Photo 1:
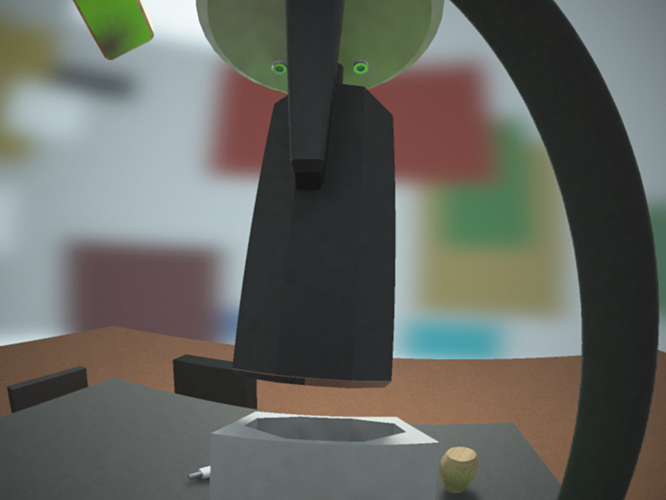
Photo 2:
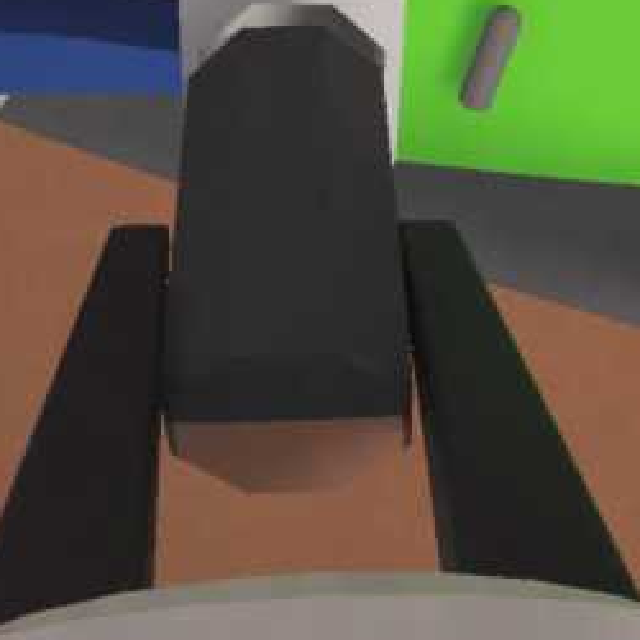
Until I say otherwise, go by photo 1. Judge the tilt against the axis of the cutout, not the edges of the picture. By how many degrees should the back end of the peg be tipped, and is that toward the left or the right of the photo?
2°, toward the left.
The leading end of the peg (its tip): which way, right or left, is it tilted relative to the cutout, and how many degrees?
Left, 2°
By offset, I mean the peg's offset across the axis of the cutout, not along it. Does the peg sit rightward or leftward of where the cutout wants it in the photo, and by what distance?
Leftward, 2 mm
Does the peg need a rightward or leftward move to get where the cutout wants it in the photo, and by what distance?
Rightward, 2 mm
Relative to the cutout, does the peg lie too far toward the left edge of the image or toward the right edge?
It lies too far toward the left edge.
